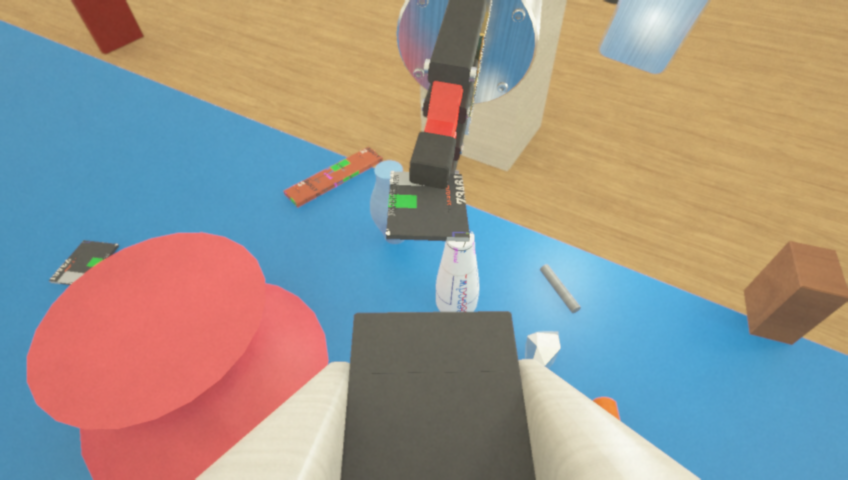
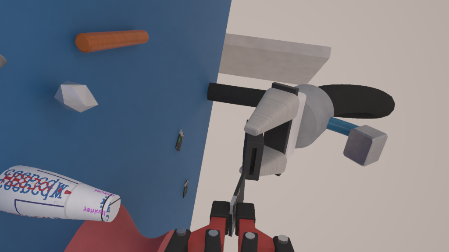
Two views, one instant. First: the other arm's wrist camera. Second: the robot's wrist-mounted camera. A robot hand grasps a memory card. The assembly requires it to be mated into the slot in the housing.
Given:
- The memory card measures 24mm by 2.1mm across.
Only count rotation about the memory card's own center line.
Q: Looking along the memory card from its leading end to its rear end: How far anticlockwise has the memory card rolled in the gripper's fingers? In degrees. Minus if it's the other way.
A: 0
